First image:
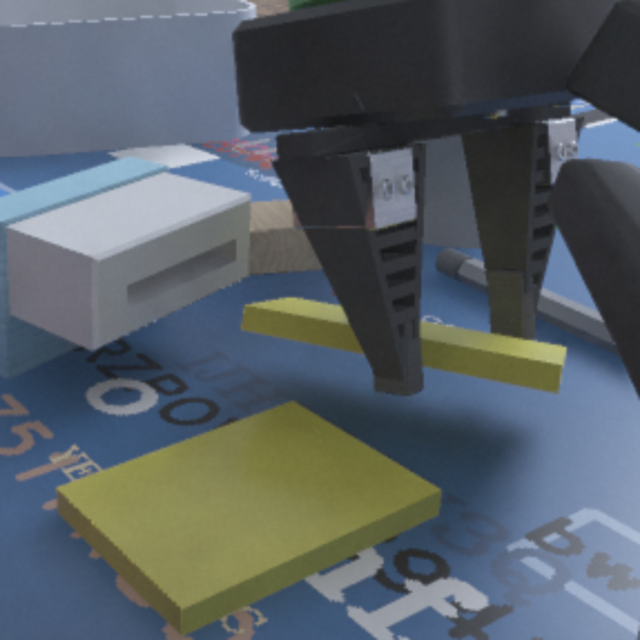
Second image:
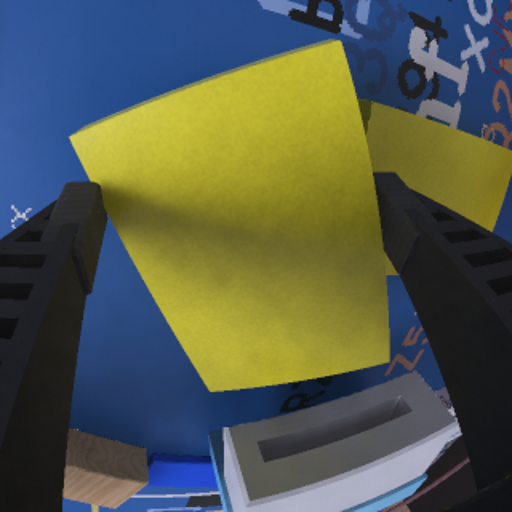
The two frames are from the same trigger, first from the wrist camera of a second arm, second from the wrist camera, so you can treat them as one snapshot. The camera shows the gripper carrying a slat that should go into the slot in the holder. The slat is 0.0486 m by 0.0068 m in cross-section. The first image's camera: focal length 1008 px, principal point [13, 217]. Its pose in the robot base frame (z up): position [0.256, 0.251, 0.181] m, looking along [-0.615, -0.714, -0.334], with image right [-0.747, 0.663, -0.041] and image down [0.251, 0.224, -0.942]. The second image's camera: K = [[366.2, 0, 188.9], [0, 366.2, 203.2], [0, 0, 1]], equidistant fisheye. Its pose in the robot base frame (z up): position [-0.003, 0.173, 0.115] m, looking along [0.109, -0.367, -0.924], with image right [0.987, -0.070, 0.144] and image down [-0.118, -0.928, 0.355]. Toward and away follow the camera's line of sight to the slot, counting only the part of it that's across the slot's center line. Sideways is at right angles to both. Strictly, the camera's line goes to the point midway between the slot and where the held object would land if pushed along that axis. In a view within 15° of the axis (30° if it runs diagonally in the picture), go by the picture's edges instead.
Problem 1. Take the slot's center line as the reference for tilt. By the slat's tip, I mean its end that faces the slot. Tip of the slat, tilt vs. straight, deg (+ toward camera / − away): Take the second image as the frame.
-10°
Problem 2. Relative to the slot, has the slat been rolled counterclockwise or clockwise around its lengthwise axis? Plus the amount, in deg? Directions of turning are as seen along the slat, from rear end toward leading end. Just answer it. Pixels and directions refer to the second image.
Clockwise, 20 degrees
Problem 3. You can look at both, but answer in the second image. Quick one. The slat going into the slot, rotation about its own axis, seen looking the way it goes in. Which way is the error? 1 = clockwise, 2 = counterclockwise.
1
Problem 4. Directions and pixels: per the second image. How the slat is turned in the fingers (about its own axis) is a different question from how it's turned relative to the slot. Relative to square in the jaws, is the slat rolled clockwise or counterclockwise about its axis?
Clockwise
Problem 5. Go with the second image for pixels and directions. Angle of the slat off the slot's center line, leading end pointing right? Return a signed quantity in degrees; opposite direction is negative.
14
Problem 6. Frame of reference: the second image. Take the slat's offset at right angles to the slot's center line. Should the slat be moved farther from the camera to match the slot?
No
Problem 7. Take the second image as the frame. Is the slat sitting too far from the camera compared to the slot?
Yes
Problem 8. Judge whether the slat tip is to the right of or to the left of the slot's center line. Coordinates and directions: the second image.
Left
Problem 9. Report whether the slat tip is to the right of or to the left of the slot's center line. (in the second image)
Left
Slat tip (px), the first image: [267, 312]
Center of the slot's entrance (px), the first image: [184, 272]
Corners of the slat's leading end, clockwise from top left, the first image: [244, 304], [290, 297], [287, 318], [240, 329]
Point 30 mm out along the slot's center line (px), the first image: [271, 301]
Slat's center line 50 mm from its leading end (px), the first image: [453, 347]
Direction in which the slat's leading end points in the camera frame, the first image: [-0.86, -0.14, 0.49]
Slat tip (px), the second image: [297, 371]
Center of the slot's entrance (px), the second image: [340, 428]
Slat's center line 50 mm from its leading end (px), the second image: [244, 213]
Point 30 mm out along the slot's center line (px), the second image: [364, 361]
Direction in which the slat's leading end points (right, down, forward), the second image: [0.37, 0.85, 0.38]
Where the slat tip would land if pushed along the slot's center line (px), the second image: [289, 414]
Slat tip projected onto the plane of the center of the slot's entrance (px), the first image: [210, 292]
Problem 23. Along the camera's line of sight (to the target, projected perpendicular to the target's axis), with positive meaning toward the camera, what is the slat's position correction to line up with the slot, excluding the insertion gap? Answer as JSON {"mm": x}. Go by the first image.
{"mm": 16}
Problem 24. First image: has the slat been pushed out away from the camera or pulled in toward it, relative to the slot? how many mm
pushed out away from the camera, 16 mm
